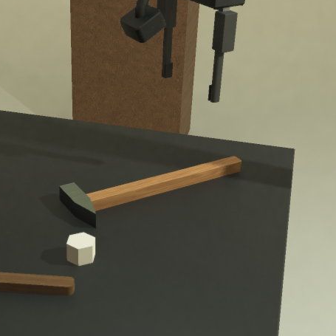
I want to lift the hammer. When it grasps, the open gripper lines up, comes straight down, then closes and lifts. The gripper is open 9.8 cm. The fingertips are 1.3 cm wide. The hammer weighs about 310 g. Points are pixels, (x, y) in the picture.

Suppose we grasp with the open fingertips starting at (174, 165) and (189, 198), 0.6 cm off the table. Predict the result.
It swings in the fingers, since they grip too far from its center of mass.
